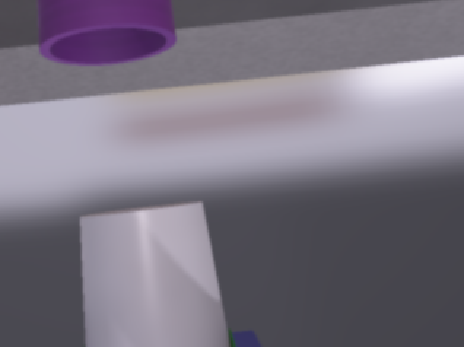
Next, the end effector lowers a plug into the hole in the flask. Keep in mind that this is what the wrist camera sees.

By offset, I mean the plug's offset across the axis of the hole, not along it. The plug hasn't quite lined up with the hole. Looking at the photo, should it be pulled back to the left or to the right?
It should be pulled back to the left.

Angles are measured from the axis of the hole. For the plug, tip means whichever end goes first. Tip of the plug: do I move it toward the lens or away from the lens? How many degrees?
Away from the lens, 2°

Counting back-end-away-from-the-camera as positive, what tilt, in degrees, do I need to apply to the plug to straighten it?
-2 degrees
